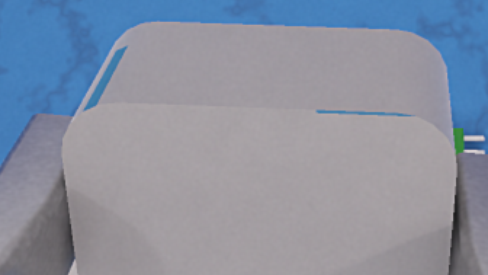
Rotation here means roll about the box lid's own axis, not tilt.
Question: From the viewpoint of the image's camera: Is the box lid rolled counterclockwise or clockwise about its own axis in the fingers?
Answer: counterclockwise
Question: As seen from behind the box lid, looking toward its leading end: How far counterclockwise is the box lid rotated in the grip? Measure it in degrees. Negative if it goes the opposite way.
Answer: 4
